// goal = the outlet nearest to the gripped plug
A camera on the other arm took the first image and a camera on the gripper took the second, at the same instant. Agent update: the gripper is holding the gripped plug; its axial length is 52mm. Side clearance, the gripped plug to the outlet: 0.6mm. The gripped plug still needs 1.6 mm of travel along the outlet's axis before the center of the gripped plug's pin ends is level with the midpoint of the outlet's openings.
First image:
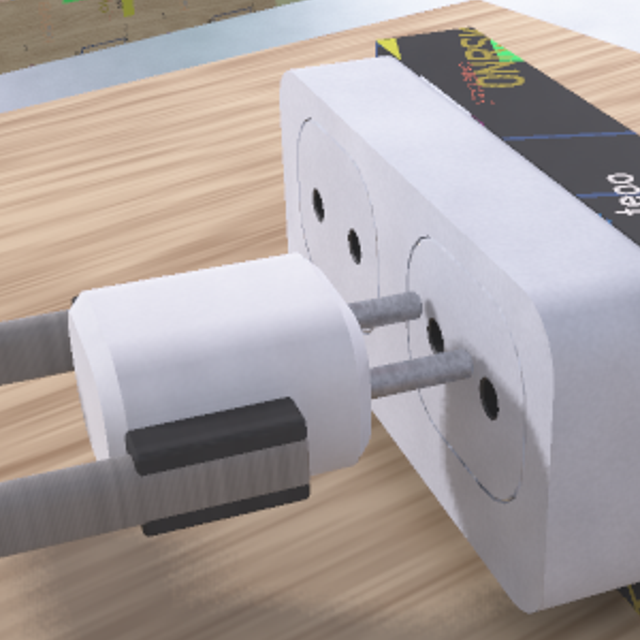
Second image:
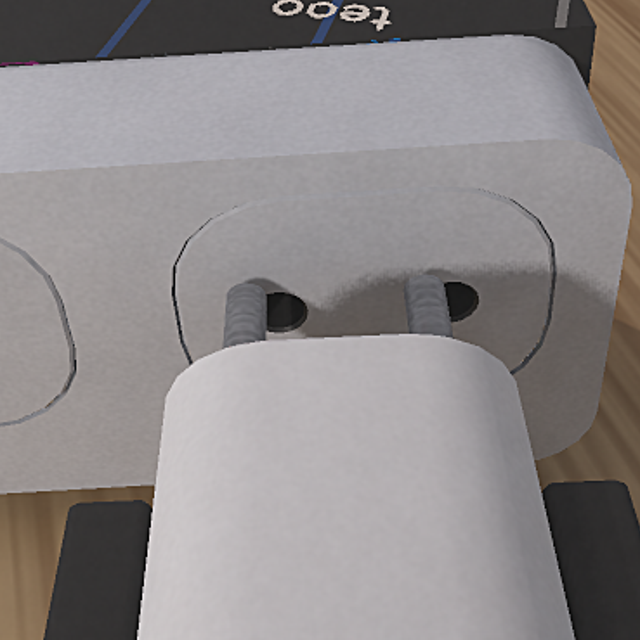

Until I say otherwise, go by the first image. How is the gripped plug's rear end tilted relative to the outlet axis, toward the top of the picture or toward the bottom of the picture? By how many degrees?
0 deg
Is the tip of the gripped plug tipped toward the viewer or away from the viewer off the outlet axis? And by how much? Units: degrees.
Toward, 1 deg
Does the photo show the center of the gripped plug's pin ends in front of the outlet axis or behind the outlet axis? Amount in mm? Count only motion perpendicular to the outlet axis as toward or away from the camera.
Behind, 0.3 mm
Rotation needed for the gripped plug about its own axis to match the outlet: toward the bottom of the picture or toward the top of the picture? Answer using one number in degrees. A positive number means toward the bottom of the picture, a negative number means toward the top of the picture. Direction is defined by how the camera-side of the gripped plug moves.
0
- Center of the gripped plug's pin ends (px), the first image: (442, 332)
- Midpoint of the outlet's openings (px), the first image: (461, 367)
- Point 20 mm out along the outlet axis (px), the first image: (333, 395)
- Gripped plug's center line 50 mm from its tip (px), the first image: (105, 401)
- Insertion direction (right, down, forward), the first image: [0.93, -0.20, 0.31]
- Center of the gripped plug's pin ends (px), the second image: (334, 290)
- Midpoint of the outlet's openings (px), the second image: (364, 307)
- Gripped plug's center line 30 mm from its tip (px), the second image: (348, 545)
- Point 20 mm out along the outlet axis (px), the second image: (381, 460)
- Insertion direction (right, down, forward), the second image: [-0.03, -0.58, 0.81]
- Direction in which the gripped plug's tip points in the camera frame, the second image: [-0.01, -0.58, 0.81]
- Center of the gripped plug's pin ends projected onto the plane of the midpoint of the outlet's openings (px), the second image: (334, 279)
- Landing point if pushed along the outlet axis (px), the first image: (452, 330)
